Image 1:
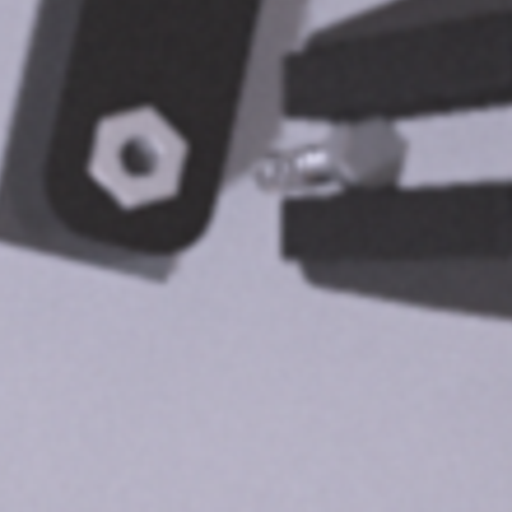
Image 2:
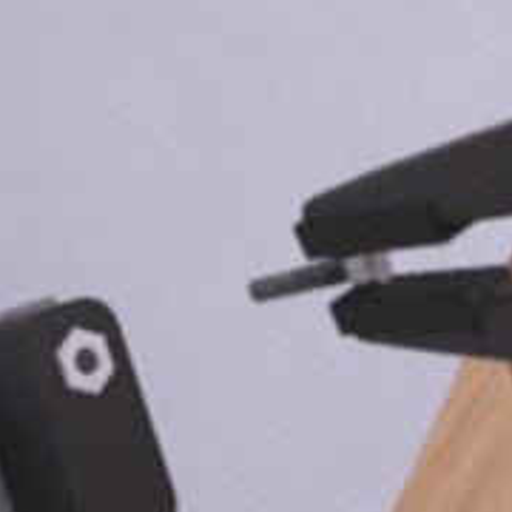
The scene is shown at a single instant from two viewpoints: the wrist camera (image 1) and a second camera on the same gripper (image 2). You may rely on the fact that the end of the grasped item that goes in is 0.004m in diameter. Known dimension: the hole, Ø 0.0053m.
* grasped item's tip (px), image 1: [269, 174]
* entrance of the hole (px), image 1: [140, 156]
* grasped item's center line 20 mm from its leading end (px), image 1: [356, 157]
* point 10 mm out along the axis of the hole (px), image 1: [165, 149]
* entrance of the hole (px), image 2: [87, 361]
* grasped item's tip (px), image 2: [255, 291]
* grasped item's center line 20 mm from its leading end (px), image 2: [358, 267]
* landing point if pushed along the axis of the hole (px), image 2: [76, 332]
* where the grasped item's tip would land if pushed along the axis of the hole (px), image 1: [133, 201]

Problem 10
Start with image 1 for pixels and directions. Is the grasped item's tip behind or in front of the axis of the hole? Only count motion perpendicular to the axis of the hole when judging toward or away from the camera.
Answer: in front

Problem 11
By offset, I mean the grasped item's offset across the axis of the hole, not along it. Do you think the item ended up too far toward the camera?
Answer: Yes

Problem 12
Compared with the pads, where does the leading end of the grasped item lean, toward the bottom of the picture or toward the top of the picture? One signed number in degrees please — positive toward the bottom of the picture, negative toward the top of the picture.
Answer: 0

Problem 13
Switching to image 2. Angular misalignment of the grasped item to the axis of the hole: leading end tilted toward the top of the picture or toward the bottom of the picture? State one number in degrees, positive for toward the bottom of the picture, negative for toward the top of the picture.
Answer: 0

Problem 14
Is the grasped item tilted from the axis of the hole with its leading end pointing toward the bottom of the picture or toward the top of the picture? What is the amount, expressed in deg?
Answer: 0 degrees

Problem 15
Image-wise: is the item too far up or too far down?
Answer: Too far up

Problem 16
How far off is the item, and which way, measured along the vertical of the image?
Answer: 5.6 mm toward the top
